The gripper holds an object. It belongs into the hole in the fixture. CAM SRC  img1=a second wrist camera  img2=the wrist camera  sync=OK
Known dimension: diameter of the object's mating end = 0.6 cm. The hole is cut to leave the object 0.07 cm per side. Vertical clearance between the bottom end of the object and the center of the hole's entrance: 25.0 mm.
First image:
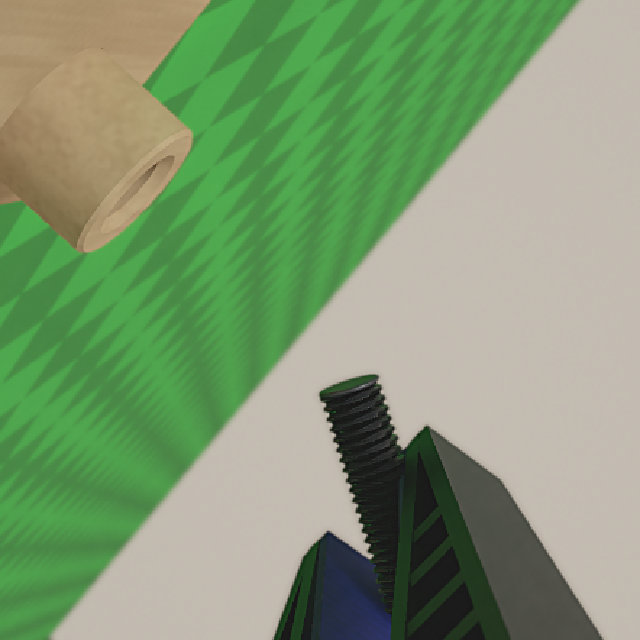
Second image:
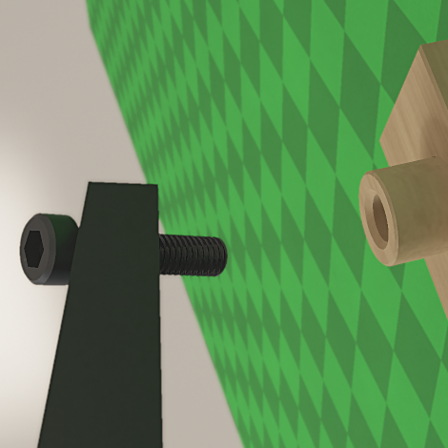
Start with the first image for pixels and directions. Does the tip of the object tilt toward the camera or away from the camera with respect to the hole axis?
toward

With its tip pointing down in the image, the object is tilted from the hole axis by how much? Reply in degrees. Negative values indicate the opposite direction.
-30

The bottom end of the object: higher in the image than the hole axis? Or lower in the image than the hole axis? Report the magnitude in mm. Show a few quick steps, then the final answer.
Tip at (348, 383), hole at (138, 194)
Gap along the axis ≈ 25.0 mm
Pushed straight in, it lands at (140, 192)
Its miss has a component of 3.2 px up in the image
Scale that way ≈ 11.31 px/mm
Offset = 3.2 / 11.31 = 0.3 mm
Final answer: higher, 0.3 mm
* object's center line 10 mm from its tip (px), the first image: (381, 488)
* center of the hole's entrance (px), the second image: (376, 219)
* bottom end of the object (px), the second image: (216, 256)
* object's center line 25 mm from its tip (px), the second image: (63, 250)
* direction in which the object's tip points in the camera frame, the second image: [0.77, 0.02, 0.64]
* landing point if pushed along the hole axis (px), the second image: (375, 220)
